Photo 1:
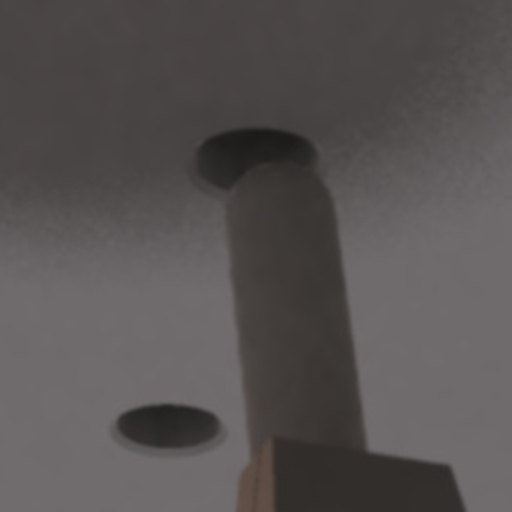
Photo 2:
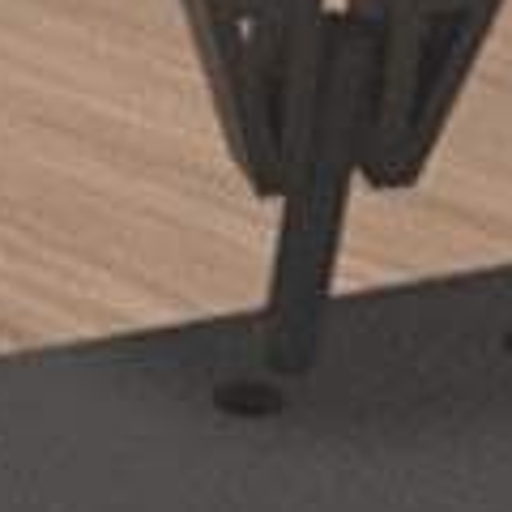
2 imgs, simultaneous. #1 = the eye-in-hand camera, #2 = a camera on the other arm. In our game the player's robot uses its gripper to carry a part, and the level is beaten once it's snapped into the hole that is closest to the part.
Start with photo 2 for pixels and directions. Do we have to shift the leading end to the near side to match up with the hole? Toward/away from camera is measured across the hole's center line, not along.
Yes
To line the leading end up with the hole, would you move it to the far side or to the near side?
Near side
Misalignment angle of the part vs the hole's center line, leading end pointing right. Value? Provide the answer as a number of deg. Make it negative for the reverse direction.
-6
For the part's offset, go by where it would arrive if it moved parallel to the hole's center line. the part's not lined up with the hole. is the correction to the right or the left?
to the left
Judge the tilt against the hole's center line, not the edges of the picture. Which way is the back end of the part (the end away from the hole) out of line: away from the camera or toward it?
Toward it
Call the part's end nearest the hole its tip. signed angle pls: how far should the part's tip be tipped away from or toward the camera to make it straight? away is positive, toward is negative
-2°
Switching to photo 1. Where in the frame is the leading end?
(274, 173)
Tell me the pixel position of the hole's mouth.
(257, 168)
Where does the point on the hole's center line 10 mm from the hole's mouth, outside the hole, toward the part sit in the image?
(257, 335)
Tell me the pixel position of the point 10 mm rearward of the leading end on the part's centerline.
(295, 340)
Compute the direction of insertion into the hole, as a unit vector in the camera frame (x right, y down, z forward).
[-0.01, -0.90, 0.44]
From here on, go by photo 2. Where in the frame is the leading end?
(285, 370)
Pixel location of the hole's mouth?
(249, 398)
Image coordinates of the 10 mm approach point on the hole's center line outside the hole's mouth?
(255, 300)
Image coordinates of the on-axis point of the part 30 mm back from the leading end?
(338, 73)
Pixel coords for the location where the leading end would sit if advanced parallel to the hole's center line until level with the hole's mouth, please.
(283, 393)
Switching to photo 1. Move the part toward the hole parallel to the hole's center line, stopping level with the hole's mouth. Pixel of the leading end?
(274, 133)
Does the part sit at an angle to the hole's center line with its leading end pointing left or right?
Left
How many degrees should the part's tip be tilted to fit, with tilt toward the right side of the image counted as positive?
5°
